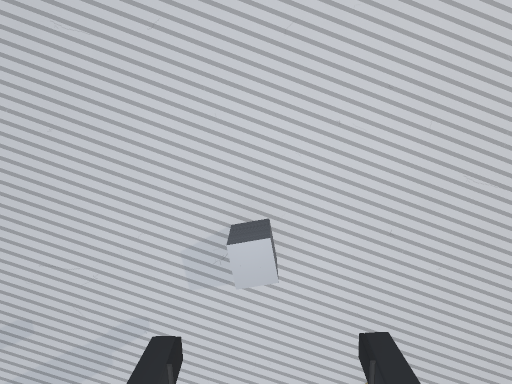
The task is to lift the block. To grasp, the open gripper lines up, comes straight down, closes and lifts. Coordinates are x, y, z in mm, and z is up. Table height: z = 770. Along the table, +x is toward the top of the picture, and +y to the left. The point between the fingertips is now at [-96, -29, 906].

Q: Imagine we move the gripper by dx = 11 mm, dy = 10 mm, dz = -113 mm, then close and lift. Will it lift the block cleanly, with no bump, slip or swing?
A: No.

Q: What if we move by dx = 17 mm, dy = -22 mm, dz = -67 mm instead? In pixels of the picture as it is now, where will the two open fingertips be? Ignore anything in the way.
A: [245, 242] and [372, 239]

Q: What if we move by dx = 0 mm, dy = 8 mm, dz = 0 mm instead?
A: [160, 347] and [336, 344]
